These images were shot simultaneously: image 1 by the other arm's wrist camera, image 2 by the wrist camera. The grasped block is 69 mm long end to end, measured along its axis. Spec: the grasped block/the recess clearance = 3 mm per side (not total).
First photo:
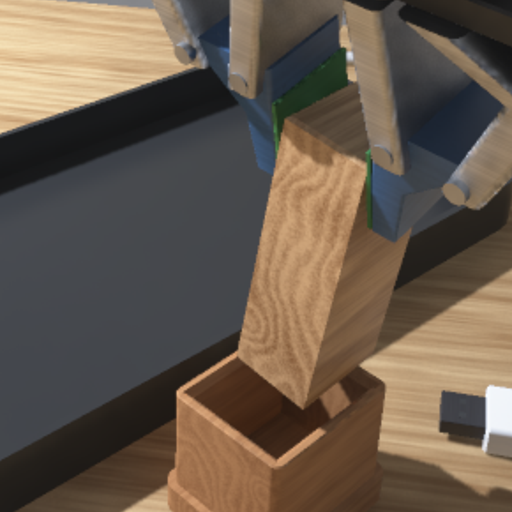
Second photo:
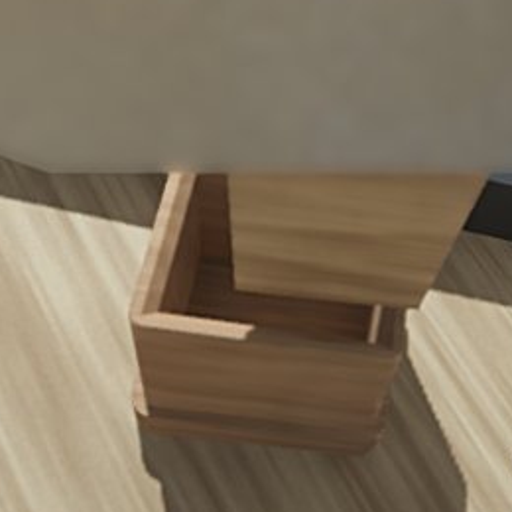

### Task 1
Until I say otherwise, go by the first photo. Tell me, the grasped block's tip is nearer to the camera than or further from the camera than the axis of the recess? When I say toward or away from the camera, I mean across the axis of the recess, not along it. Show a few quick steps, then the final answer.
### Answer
The first photo: lower end at (305, 357), recess at (282, 388)
The second photo: lower end at (335, 237), recess at (286, 247)
Let g be the gap along the axis, d the offset away from the first photo's camera, and s the offset to the right in the first photo
s ≈ 4.8 mm
In the first photo it looks 7.5 mm out along the axis: 0.74 g + 0.67 d - 0.01 s = 7.5
In the second photo it looks 7.0 mm across the axis (right is positive): 0.81 d + 0.59 s = 7.0
Solving: g = 5.5 mm, d = 5.1 mm
Final answer: Further

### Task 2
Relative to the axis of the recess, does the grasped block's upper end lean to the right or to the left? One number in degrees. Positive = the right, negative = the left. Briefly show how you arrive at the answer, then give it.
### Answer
Lower end at (305, 357)
50 mm back along its center line: (347, 192)
If it were straight, that would be at (320, 175)
The difference has a component of 28.3 px to the right
At about 4.79 px/mm, that's 28.3 / 4.79 = 5.9 mm
Its upper end leans asin(5.9 / 50) = 7° that way, so its lower end points to the left
Final answer: 7

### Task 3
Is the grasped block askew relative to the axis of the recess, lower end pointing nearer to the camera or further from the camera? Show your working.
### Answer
If it were straight, the grasped block would be seen about 49° from end-on
It's seen about 44° from end-on
Its upper end leans 49 - 44 = 5° nearer to the camera, so its lower end points further from the camera
Final answer: Further
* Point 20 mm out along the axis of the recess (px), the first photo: (287, 320)
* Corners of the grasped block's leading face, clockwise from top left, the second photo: (261, 171), (419, 193), (412, 305), (242, 286)
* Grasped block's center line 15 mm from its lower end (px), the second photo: (345, 190)
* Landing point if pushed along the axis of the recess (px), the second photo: (331, 256)
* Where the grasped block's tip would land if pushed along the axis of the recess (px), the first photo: (303, 374)

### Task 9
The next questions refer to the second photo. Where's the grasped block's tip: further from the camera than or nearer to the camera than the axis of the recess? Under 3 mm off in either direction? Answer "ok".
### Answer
ok

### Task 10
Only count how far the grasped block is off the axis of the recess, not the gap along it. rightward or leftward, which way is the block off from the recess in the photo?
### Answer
rightward

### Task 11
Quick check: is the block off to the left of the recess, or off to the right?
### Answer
It's off to the right.
